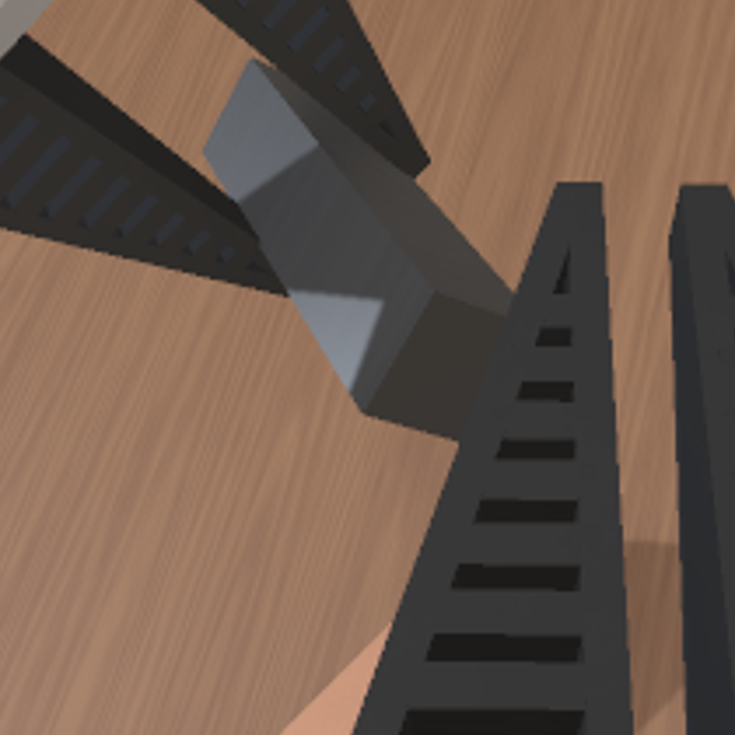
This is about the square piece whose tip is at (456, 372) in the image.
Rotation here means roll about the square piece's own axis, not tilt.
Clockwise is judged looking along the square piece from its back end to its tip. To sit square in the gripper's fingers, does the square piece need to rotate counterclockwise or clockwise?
Counterclockwise
